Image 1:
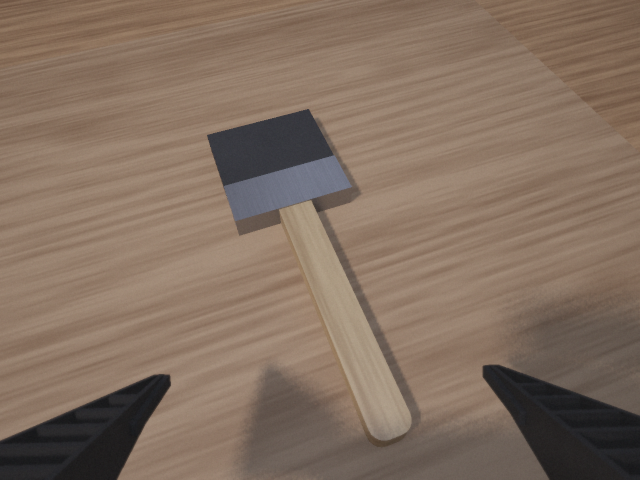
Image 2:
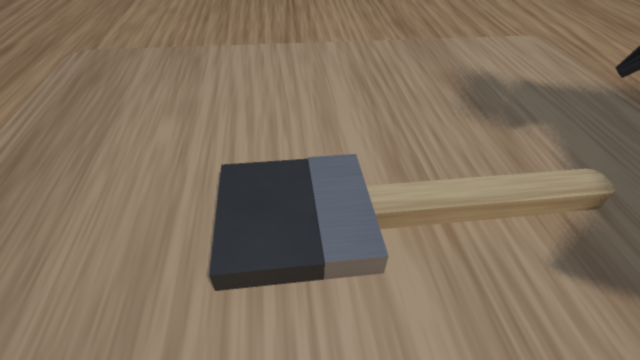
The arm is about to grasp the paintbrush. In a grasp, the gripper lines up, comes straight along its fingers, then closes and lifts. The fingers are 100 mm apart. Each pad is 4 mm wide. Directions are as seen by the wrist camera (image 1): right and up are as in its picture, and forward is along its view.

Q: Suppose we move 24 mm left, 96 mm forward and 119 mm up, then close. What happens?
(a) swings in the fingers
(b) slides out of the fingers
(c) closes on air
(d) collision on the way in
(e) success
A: c

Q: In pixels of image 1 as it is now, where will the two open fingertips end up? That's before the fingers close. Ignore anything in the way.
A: [183, 98] and [373, 92]

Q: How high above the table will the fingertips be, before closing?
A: 47 mm
